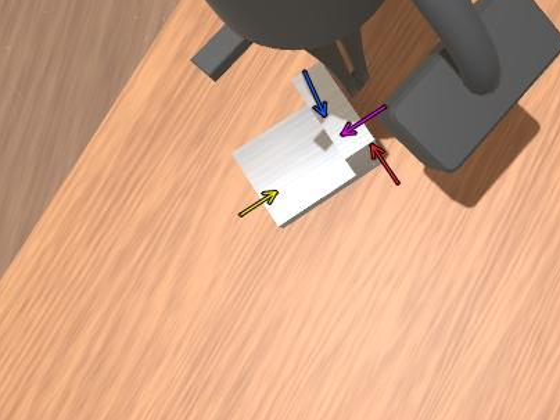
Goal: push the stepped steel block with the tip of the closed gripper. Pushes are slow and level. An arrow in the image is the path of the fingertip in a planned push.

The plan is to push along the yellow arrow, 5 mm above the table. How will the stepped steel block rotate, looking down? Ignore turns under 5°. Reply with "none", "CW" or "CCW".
none
